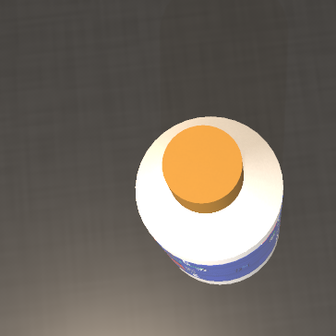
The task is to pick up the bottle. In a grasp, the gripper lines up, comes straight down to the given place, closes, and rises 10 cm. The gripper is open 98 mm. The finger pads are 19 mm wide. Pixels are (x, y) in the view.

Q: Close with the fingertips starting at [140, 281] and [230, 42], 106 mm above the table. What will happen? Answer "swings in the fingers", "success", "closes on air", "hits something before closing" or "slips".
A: success
